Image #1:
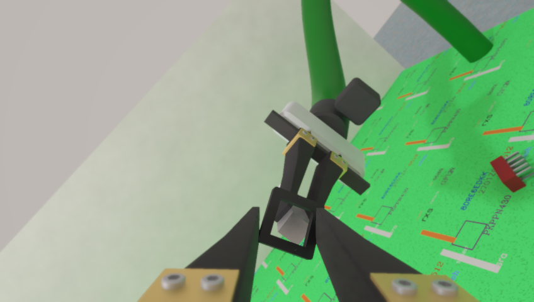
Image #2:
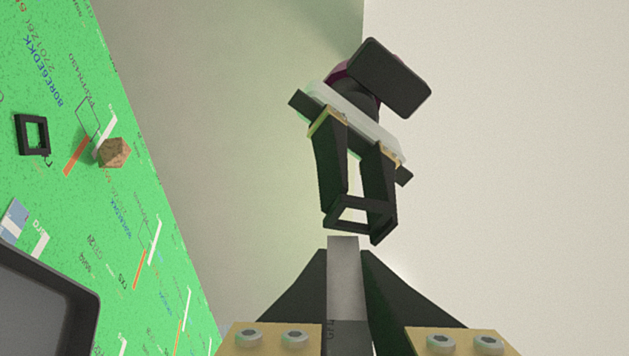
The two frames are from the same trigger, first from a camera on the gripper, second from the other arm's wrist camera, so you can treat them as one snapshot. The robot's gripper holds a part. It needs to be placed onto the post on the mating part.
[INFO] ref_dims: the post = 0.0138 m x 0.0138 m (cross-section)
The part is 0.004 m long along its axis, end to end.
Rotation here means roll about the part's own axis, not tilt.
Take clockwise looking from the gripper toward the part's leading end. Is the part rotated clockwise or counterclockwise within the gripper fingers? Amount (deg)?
clockwise, 16°
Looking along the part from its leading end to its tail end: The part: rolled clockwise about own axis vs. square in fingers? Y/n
no
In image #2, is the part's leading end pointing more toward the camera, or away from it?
toward
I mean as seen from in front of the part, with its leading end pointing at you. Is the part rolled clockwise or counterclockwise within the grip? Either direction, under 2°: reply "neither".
counterclockwise
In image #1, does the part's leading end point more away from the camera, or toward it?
away
